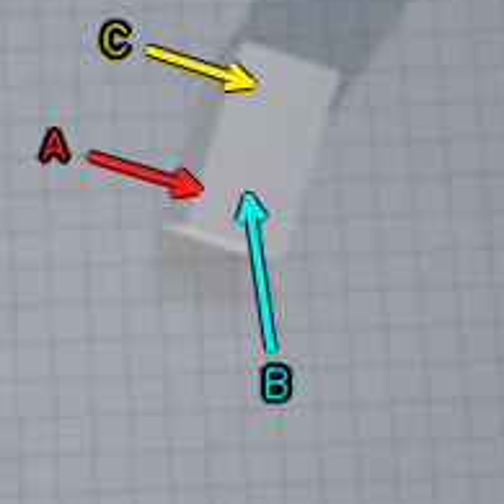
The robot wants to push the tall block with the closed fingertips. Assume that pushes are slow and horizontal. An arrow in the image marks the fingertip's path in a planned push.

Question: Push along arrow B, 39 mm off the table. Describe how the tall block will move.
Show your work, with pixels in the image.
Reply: The push goes from (270, 348) to (248, 197).
In the image, it goes mostly up.
The center of mass is at (239, 156).
The push's line passes through the center of mass.
Pushing up, through the center of mass, slides it with almost no turn.
Answer: It slides along with almost no turn.
